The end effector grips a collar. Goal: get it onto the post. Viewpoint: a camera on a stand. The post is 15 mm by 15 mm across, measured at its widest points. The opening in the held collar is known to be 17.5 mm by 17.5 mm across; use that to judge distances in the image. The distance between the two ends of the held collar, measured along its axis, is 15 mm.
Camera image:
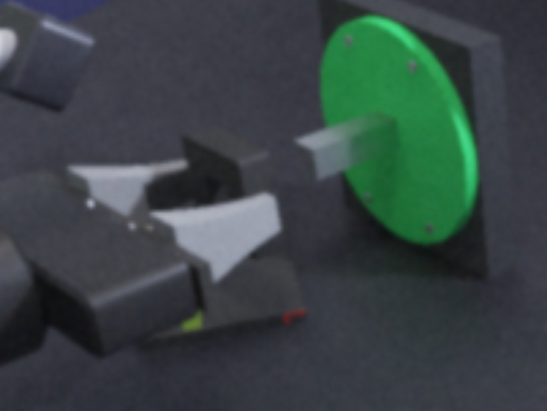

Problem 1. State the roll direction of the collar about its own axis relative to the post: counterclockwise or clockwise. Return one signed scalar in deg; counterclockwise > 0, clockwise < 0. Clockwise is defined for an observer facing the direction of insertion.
2
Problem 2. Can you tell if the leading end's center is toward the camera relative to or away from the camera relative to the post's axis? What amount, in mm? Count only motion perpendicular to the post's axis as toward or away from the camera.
Hard to tell from this view: probably between 7 mm toward and 4 mm away. I'd look again from closer, or from another side.
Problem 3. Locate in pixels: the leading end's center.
(249, 185)
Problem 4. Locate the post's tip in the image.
(306, 160)
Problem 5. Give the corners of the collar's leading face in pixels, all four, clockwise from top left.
(211, 123), (270, 151), (287, 249), (229, 218)
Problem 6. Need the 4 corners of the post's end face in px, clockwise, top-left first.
(294, 140), (313, 150), (317, 179), (298, 170)
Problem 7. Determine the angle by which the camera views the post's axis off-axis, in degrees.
62 degrees
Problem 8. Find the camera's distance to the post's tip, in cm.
67.6 cm
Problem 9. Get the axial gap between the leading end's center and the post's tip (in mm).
31 mm
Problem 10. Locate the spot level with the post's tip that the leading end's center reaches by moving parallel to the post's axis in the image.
(308, 163)
